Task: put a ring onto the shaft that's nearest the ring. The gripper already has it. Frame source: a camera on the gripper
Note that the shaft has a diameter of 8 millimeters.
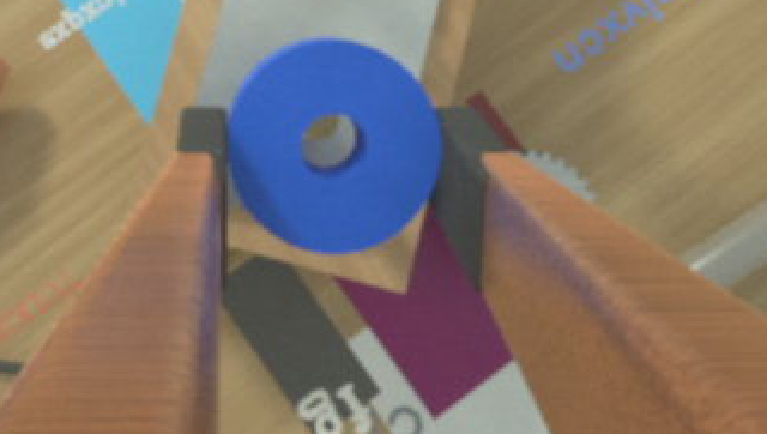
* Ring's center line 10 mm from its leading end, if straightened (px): [331, 136]
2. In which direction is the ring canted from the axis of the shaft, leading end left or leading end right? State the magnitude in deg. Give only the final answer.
0°
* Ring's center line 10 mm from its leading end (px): [332, 145]
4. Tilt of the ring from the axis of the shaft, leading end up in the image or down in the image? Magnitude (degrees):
Up, 7°
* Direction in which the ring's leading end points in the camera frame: [-0.01, 0.00, 1.00]
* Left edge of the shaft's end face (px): [294, 117]
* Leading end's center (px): [324, 136]
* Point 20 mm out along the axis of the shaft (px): [328, 116]
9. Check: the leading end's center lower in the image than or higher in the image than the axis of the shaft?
Lower
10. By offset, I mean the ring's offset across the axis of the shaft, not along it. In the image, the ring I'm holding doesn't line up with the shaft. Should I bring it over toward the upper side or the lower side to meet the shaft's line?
upper
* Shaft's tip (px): [317, 117]
